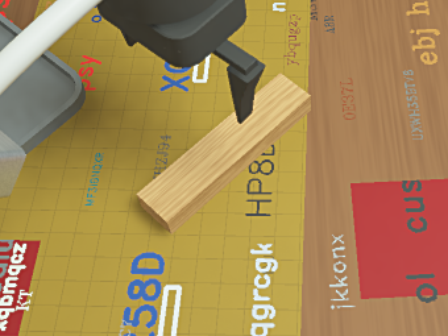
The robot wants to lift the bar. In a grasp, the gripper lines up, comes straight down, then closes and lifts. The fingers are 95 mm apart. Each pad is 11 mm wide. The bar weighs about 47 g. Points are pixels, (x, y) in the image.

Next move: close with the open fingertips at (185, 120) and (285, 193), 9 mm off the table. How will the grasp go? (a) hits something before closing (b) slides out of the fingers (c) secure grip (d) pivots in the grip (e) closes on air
c
